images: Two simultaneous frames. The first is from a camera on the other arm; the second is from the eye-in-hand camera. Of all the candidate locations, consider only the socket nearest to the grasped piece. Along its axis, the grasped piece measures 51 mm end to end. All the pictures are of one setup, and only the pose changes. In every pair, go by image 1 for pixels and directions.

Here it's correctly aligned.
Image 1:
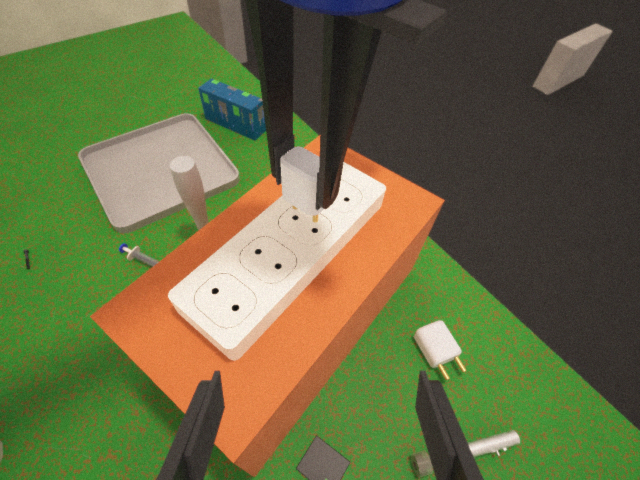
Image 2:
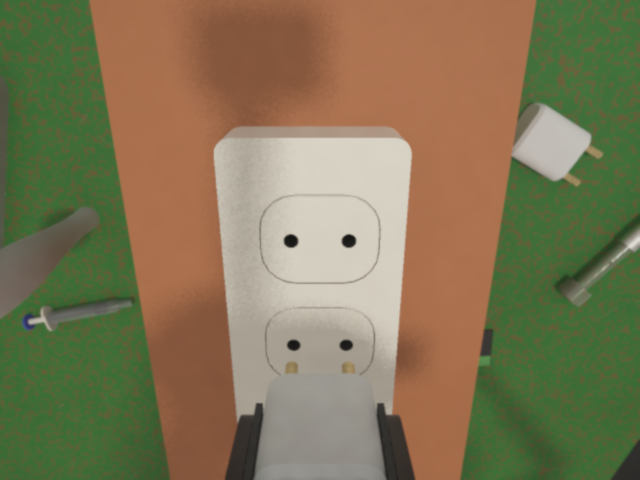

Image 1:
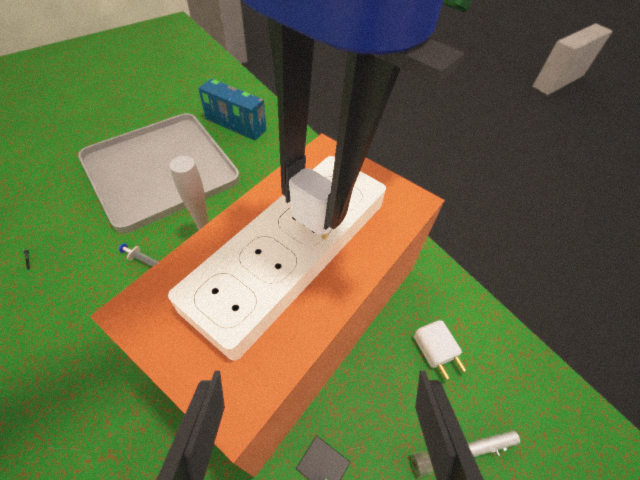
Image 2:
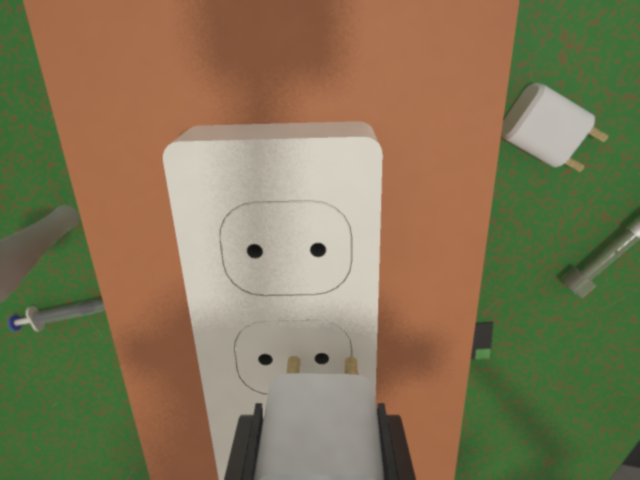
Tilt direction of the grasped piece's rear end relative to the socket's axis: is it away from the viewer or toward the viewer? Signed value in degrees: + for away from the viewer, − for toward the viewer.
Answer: -2
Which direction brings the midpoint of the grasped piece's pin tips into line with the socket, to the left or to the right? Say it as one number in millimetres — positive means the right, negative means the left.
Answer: -7.5
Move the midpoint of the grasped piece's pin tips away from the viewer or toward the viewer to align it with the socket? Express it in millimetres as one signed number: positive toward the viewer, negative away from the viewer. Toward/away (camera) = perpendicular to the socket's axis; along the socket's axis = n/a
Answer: -6.2
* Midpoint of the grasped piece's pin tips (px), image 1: (314, 230)
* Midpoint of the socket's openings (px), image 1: (305, 224)

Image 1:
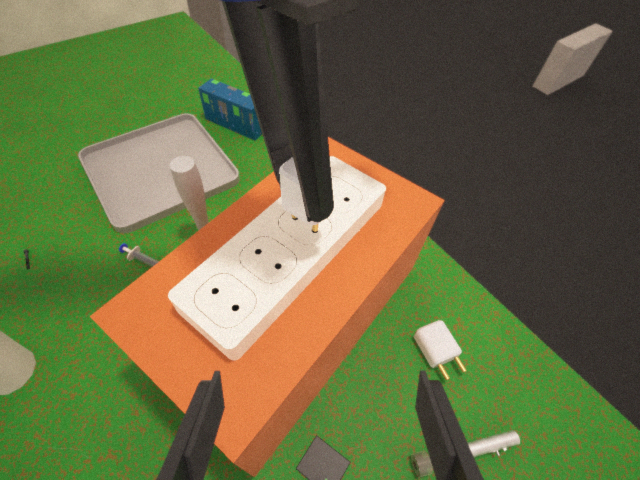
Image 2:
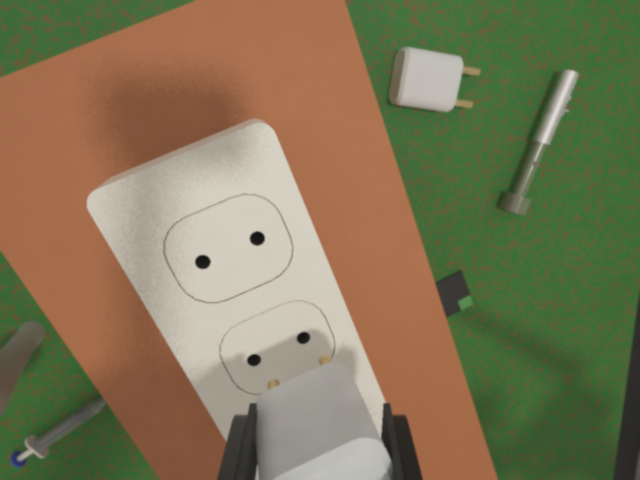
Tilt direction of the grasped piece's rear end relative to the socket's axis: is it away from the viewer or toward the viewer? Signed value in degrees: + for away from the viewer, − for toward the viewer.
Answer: 0
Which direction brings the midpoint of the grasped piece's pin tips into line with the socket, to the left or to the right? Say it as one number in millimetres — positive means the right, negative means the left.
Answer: 0.2
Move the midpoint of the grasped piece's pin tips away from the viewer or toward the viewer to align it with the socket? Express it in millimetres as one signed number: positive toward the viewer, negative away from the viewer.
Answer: -6.7
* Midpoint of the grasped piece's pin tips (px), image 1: (304, 222)
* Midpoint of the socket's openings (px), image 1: (305, 224)

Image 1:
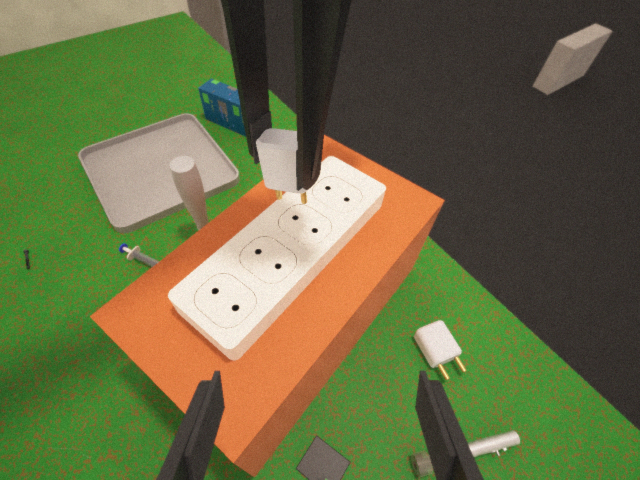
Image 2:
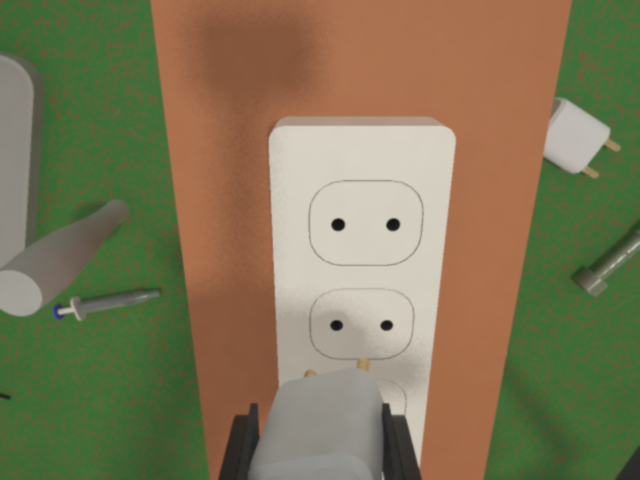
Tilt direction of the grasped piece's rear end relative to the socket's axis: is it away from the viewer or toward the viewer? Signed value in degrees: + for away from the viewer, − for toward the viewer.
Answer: 7
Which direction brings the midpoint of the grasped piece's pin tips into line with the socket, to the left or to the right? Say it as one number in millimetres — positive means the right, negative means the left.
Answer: 9.5
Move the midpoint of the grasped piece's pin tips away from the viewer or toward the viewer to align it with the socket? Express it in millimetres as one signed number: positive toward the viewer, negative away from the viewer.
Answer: 4.4
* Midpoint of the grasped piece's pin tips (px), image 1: (291, 200)
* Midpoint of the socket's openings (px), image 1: (305, 224)

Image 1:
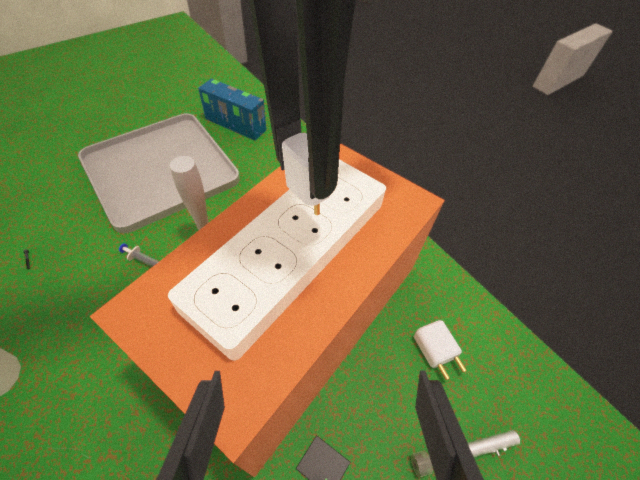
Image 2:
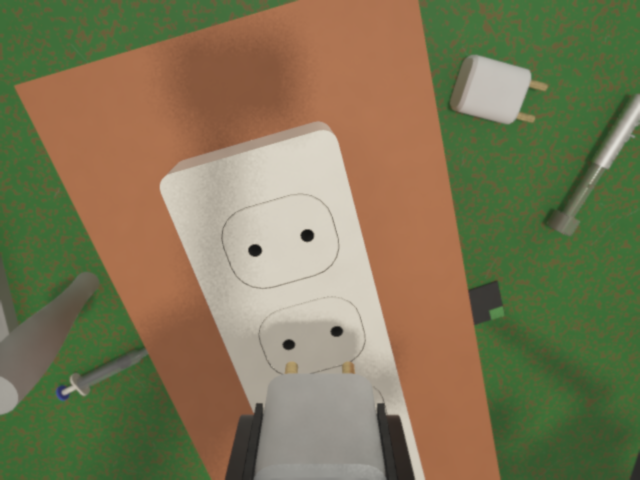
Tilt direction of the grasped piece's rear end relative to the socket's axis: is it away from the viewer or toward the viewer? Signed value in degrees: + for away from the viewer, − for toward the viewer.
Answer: 3
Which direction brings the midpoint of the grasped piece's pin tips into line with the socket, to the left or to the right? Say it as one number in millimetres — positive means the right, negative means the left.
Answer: -2.7
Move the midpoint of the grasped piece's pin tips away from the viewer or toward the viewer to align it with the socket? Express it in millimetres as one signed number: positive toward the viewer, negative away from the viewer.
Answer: 0.5
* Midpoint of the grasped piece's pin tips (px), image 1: (309, 205)
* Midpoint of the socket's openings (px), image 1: (305, 224)
